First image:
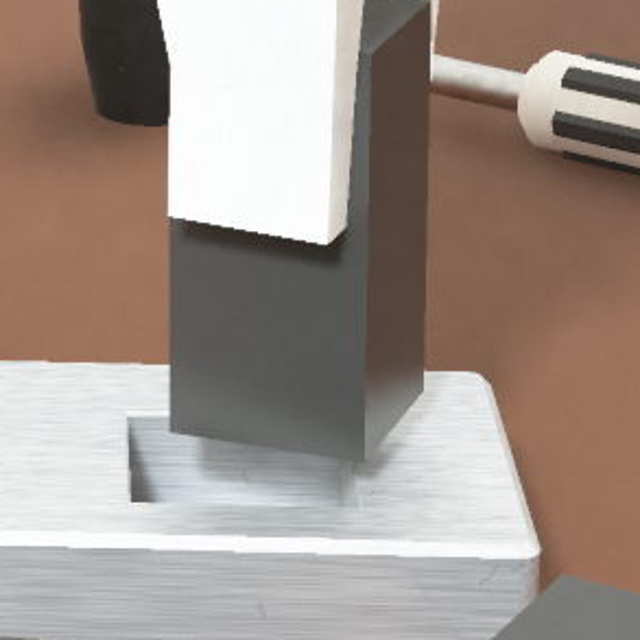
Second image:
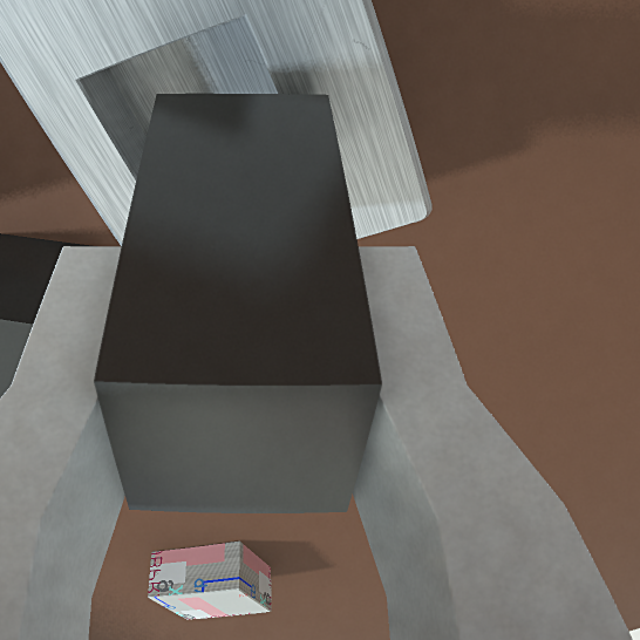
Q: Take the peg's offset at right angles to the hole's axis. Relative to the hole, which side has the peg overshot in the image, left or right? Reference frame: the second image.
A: Right

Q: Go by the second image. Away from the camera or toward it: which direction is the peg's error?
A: Away from the camera.

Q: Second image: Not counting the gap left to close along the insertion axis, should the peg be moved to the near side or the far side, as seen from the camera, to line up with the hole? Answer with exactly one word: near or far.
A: near

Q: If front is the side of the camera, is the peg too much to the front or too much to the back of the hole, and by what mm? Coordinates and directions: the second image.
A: Too much to the back, 5 mm.

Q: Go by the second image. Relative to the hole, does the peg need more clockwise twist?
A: No.

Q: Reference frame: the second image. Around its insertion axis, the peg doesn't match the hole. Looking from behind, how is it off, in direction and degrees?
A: Clockwise by 22°

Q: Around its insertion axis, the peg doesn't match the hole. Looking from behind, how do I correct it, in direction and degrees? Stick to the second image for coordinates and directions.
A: Counter-clockwise by 22°
